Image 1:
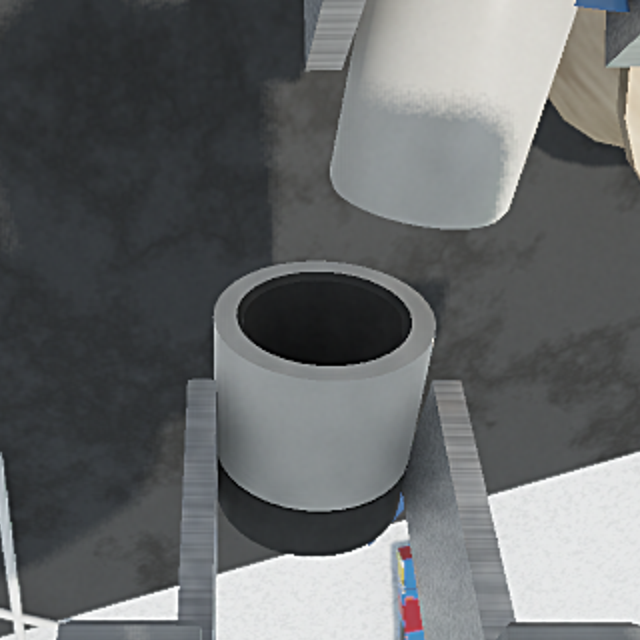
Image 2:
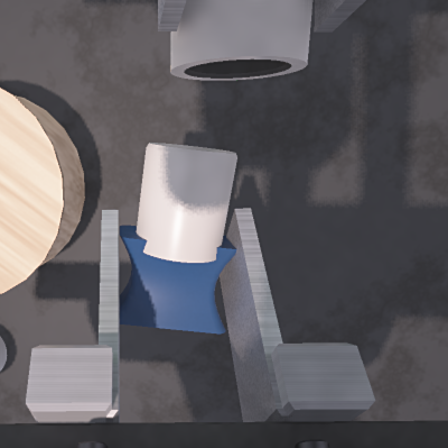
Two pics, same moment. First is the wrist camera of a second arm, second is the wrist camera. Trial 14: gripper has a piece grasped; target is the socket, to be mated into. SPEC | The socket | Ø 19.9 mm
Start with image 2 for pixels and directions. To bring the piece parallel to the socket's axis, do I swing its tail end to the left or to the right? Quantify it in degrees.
Right, 7°
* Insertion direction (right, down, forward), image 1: [0.00, 0.73, 0.69]

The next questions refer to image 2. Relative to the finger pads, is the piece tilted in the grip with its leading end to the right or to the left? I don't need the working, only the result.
Right
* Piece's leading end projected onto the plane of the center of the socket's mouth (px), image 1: (395, 317)
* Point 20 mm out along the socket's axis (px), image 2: (231, 168)
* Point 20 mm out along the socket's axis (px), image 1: (339, 151)
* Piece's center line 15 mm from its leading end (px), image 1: (456, 41)

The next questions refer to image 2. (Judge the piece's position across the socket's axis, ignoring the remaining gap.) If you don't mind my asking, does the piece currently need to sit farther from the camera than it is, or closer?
farther

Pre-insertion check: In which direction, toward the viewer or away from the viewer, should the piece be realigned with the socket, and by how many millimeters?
Away from the viewer, 2.4 mm
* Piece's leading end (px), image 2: (192, 147)

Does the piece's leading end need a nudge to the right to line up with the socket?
Yes

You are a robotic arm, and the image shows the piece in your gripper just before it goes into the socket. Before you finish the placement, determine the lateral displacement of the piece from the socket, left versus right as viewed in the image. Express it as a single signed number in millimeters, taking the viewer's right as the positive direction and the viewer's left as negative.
-8.5 mm
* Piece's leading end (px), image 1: (416, 194)

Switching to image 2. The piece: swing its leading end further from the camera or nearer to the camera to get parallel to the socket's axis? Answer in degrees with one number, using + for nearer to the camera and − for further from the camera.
-2

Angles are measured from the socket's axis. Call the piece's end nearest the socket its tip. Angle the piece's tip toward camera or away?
away
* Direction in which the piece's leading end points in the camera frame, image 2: [0.10, -0.94, -0.31]
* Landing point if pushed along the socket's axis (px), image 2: (194, 69)
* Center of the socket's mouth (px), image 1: (323, 315)
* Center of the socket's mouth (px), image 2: (236, 69)
